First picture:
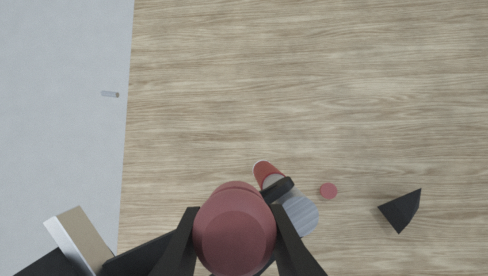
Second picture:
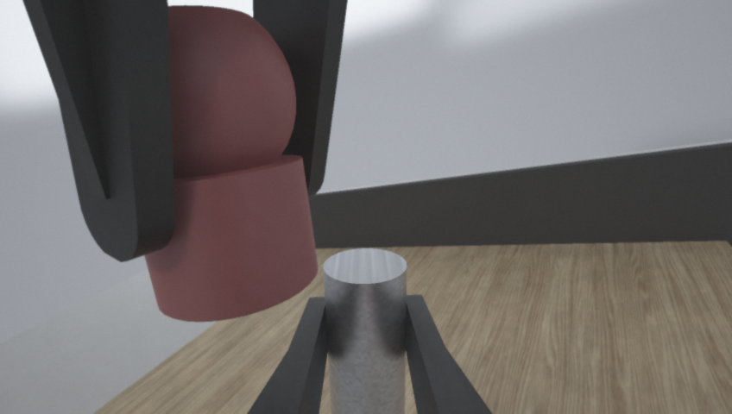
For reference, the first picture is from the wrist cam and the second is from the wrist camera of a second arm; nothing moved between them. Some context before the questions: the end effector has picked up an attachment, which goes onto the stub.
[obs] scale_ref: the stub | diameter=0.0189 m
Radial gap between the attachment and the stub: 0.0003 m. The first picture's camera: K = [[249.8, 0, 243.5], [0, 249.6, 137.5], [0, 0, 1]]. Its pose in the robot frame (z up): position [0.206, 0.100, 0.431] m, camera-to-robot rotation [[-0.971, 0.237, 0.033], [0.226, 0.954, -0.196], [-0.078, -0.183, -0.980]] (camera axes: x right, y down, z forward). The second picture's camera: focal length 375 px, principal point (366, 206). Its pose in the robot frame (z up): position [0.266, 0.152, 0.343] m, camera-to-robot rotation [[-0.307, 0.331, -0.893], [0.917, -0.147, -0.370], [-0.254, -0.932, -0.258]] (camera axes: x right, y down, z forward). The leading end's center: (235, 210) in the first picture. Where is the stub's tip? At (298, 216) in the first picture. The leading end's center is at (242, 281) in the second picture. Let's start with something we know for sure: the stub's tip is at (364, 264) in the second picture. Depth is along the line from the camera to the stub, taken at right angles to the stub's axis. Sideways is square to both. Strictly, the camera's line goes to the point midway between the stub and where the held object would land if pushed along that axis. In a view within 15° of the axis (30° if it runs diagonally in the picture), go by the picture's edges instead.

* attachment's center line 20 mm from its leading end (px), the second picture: (218, 161)
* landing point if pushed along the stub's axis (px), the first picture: (235, 205)
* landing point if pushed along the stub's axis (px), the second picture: (247, 319)
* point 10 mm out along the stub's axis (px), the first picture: (304, 224)
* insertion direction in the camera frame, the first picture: [-0.04, -0.02, 1.00]
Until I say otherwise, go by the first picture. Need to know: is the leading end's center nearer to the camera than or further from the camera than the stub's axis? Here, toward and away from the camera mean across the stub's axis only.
nearer
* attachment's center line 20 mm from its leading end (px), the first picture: (235, 223)
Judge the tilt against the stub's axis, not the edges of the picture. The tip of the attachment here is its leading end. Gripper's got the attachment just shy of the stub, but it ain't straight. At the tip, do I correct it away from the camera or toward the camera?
Toward
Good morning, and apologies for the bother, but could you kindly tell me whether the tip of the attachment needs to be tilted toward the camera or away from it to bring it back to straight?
Toward
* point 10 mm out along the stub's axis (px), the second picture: (364, 222)
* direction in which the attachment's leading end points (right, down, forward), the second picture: [0.10, 0.96, 0.25]
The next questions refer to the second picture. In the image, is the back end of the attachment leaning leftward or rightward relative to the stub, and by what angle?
Leftward, 5°
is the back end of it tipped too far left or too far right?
left
